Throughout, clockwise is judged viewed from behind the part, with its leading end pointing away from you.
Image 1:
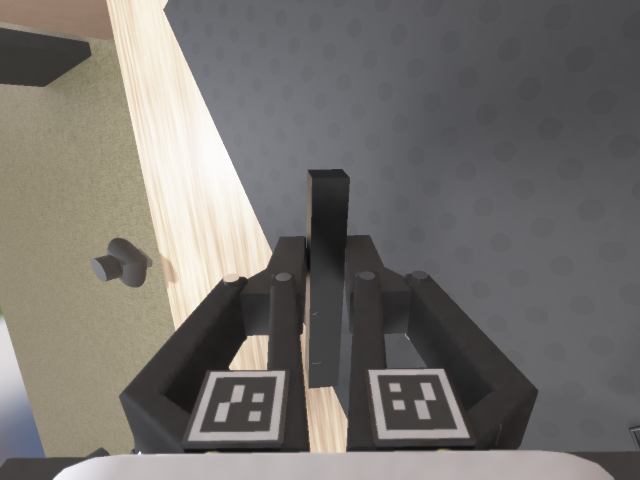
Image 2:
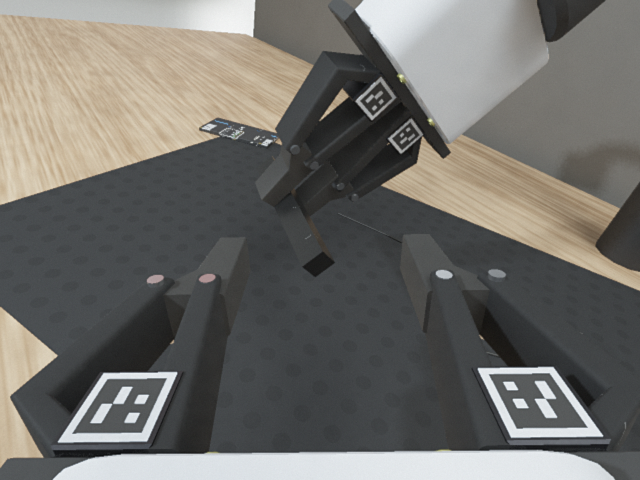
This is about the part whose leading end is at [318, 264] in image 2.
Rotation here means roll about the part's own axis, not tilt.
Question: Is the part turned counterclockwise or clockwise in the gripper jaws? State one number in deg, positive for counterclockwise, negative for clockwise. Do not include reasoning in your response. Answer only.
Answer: 8.8
